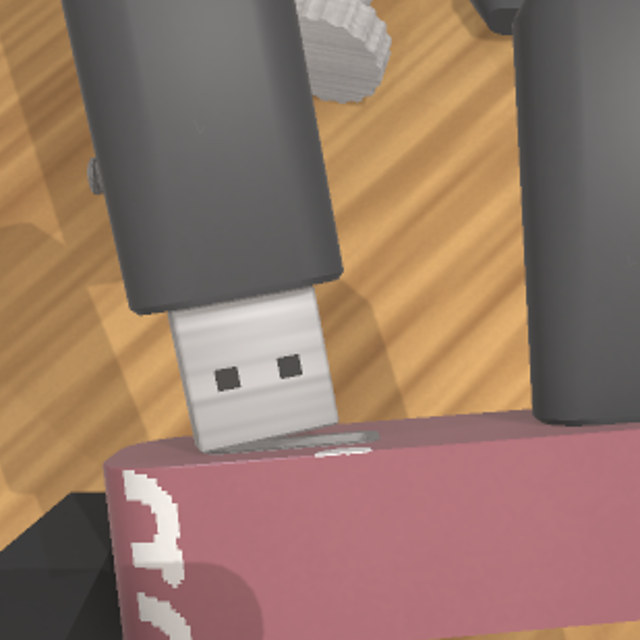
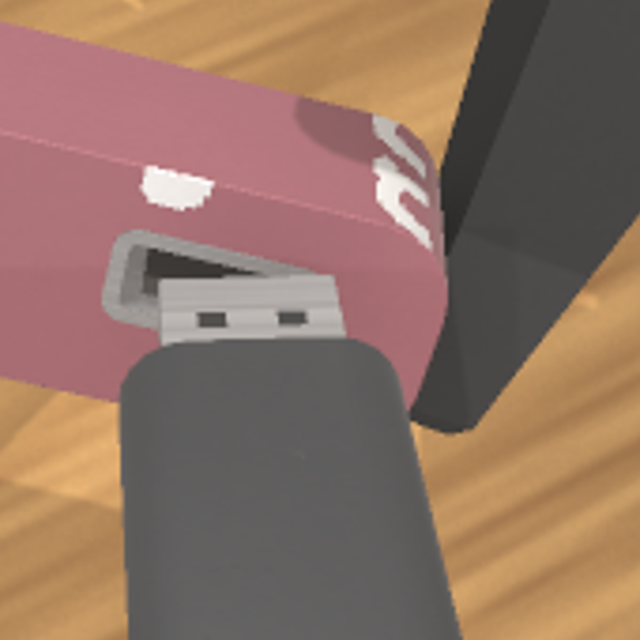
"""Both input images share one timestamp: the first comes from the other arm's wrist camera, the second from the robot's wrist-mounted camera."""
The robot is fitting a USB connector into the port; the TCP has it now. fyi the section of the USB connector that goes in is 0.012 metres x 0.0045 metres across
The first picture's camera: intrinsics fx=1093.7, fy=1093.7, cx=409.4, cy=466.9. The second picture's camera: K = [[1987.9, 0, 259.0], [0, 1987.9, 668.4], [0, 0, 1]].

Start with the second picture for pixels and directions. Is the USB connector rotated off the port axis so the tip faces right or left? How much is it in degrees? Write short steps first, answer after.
Tip at (245, 304)
30 mm back along its center line: (284, 574)
If it were straight, that would be at (228, 579)
The difference has a component of 55.2 px right
At about 17.54 px/mm, that's 55.2 / 17.54 = 3.1 mm
Its rear end leans asin(3.1 / 30) = 6° that way, so its tip points left
=> Left, 6 degrees
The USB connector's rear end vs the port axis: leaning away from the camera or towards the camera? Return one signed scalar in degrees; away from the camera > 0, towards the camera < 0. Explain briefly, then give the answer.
If it were straight, the USB connector would be seen about 31° from end-on
It's seen about 31° from end-on
Its rear end leans 31 - 31 = 0°
=> 0
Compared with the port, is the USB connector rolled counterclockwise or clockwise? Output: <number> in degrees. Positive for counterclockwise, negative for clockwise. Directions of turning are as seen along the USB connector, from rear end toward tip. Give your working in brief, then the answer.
Across its tip, its midline runs from (157, 306) to (332, 301)
Matched to the port, that would run from (159, 288) to (329, 319)
So it's rolled about 13° counterclockwise
=> 13
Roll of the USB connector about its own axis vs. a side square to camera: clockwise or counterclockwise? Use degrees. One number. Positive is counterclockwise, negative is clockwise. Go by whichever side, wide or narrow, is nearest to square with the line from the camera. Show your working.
Across its tip, its midline runs from (157, 306) to (332, 301)
Square to the camera, that would run from (158, 317) to (332, 291)
So it's rolled about 8° clockwise
=> -8
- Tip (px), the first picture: (267, 435)
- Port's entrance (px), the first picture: (294, 442)
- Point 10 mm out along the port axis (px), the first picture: (284, 326)
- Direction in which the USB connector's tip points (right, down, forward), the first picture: [0.17, 0.96, 0.21]
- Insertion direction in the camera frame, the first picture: [0.07, 0.98, 0.17]
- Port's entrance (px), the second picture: (213, 295)
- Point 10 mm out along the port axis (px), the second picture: (206, 375)
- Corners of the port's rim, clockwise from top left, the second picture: (131, 242), (311, 285), (292, 346), (116, 305)
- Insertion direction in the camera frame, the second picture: [0.03, -0.66, 0.75]
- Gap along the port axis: 0.8 mm
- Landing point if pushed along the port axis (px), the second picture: (245, 298)
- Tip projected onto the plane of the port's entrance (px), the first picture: (268, 445)
